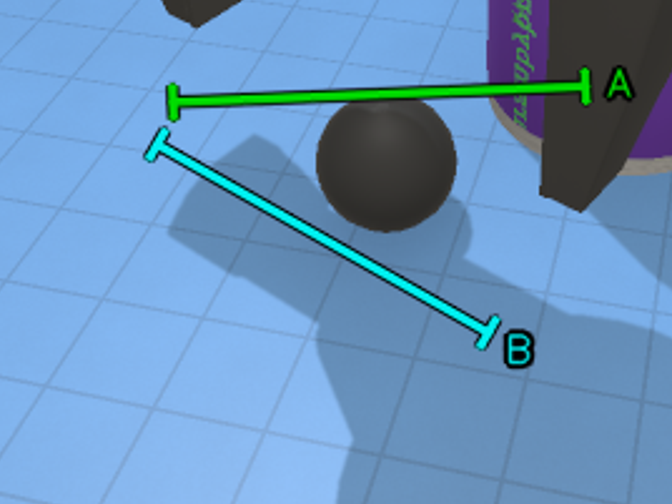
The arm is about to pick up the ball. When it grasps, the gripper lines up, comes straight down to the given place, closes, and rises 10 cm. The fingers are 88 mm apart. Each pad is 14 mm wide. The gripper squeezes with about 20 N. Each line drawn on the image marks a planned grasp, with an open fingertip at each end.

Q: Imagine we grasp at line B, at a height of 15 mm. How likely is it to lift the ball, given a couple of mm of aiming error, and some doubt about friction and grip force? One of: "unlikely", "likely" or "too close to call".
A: unlikely
